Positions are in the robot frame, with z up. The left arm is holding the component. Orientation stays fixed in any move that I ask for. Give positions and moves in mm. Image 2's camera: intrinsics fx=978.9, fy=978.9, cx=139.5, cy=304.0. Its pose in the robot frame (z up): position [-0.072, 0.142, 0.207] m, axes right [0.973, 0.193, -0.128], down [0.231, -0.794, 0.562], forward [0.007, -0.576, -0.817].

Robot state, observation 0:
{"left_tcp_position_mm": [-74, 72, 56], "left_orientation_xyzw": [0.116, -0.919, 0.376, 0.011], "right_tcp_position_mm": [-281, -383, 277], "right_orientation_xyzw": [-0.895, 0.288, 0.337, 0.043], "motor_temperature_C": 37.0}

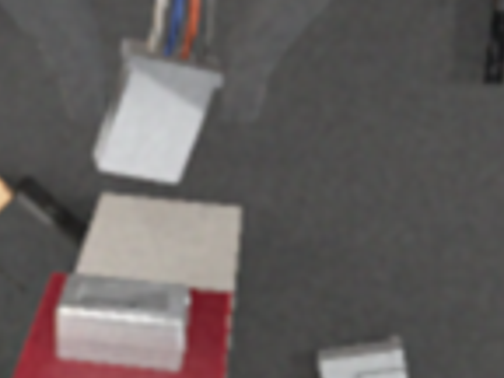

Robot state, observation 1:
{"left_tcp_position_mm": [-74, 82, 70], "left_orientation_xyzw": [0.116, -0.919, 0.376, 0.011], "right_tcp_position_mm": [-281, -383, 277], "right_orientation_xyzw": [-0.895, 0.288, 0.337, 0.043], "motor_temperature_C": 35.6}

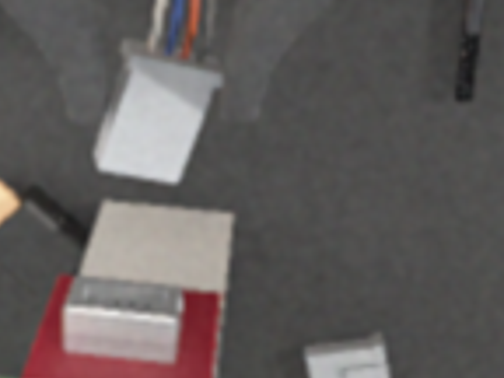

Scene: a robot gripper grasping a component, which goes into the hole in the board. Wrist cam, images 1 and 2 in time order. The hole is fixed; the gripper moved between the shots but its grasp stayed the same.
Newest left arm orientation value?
[0.116, -0.919, 0.376, 0.011]

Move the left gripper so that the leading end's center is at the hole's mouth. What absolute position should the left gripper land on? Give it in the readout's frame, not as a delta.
[-71, 61, 74]
